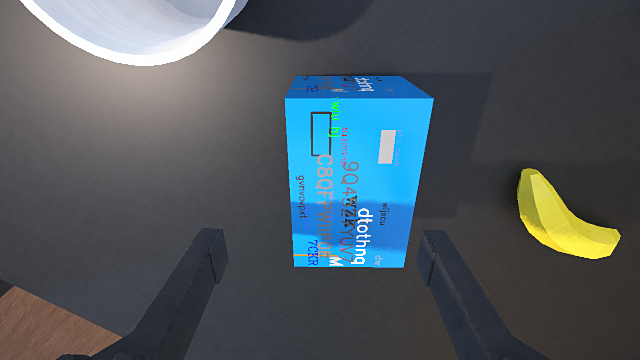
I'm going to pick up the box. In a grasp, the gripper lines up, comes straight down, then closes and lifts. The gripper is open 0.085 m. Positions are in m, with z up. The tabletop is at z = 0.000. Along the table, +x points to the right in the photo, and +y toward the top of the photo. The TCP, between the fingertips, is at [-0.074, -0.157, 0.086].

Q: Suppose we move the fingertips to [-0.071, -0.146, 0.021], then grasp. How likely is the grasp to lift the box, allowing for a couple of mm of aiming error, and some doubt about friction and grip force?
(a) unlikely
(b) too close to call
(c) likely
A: b

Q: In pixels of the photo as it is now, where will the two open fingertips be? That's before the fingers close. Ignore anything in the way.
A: [259, 161] and [397, 162]
